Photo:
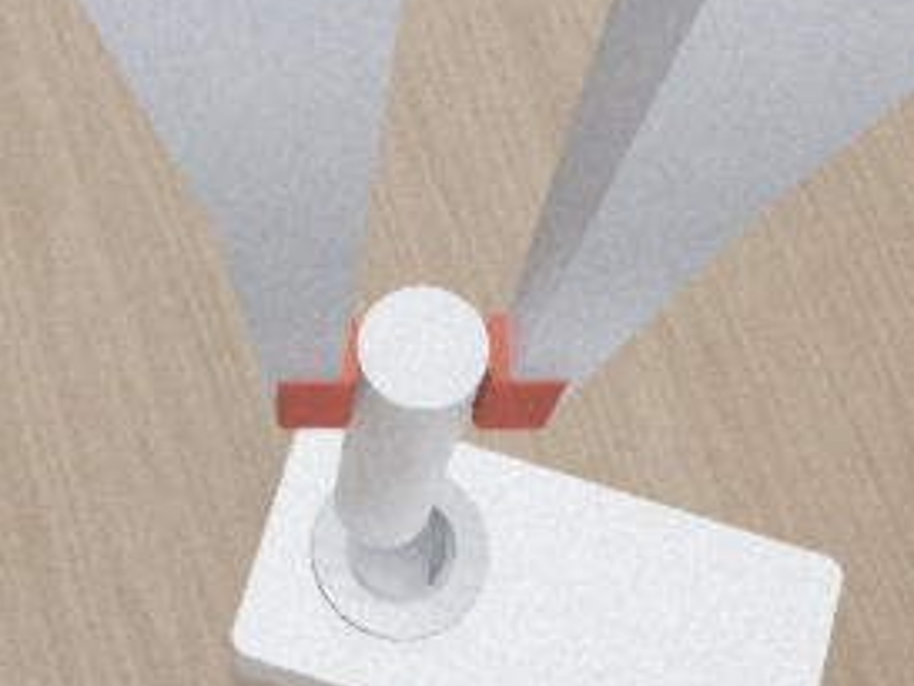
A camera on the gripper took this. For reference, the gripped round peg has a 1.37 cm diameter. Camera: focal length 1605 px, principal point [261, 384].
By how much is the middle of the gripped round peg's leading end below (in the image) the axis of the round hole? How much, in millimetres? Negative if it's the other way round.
-2

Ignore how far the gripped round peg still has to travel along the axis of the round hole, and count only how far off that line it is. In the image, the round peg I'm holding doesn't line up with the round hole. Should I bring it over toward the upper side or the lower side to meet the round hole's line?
lower

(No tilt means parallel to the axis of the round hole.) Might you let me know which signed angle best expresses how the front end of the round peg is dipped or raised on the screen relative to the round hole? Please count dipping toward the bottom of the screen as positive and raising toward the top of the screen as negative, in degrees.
+3.7°

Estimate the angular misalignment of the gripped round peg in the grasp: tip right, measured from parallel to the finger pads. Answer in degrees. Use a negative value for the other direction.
0.0

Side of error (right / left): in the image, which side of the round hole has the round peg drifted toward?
Left

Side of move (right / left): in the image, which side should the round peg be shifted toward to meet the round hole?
Right

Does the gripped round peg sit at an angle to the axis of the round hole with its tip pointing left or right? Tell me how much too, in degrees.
right, 1.0 deg

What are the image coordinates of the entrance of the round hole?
[400, 548]

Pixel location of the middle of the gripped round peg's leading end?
[382, 500]

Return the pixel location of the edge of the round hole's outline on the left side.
[354, 548]

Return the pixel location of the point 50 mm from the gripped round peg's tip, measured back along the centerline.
[414, 380]

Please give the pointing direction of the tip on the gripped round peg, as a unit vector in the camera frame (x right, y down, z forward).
[0.00, 0.33, 0.94]

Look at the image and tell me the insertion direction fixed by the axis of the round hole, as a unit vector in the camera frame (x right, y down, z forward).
[-0.02, 0.27, 0.96]

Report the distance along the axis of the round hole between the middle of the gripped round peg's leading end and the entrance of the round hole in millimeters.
Unclear when looking along the axis: roughly 4 to 30 mm. A side view would settle it.

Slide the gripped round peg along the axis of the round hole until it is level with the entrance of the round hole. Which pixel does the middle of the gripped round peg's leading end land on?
[367, 532]

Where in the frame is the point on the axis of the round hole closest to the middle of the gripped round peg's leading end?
[418, 517]
